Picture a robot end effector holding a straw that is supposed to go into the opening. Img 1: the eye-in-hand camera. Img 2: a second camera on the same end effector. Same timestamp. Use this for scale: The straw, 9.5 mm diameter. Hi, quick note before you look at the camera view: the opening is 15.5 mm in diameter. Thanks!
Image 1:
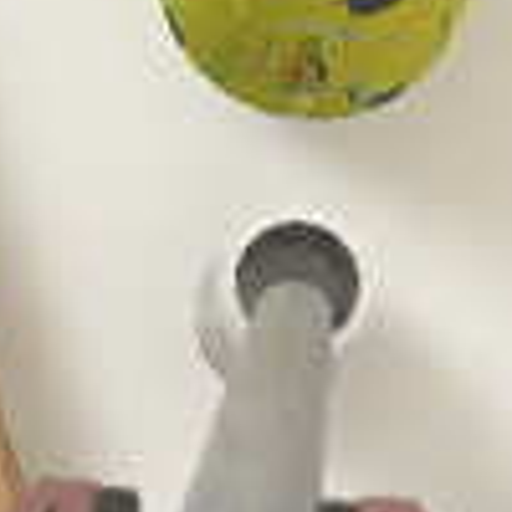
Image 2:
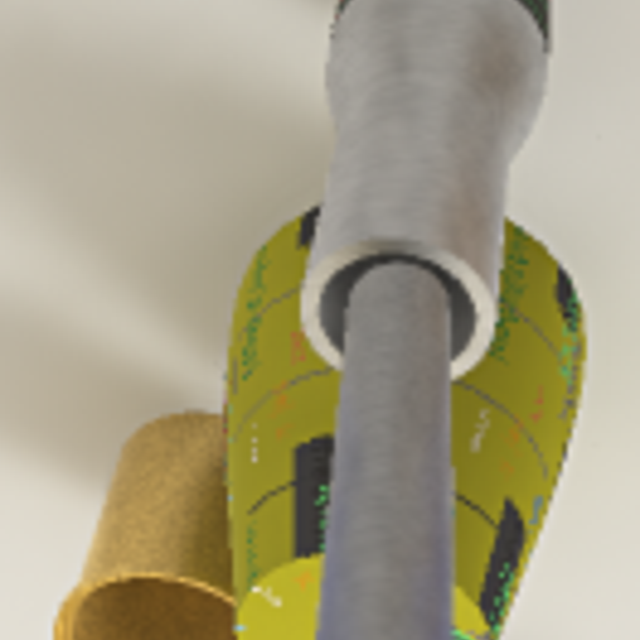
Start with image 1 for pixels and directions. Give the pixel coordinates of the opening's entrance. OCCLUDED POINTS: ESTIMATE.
[297, 282]
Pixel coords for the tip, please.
[294, 319]
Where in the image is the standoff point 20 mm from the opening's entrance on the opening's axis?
[306, 268]
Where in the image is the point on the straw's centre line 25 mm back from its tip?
[286, 352]
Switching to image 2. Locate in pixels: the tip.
[398, 307]
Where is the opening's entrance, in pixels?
[397, 315]
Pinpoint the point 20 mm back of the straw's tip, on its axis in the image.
[395, 402]
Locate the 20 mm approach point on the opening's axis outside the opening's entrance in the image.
[376, 443]
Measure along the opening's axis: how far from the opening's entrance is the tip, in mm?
5 mm
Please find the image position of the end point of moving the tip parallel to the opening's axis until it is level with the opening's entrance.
[403, 276]
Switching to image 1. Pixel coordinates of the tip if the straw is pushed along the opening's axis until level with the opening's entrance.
[292, 321]
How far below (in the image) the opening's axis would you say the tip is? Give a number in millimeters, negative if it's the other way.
5
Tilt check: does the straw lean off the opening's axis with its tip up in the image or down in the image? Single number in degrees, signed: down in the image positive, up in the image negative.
-12
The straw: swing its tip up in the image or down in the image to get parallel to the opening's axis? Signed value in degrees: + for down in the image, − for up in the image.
12
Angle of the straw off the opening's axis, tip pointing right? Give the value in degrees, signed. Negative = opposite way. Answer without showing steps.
4
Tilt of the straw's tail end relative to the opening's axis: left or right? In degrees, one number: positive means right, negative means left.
-4
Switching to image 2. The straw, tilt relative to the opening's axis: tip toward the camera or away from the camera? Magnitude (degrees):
12 degrees away
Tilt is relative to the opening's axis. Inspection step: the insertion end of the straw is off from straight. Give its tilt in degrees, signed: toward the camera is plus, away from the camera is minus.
-12°
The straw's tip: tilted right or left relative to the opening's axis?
left
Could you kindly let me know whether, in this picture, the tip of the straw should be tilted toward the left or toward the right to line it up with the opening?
The tip should be tilted toward the right.
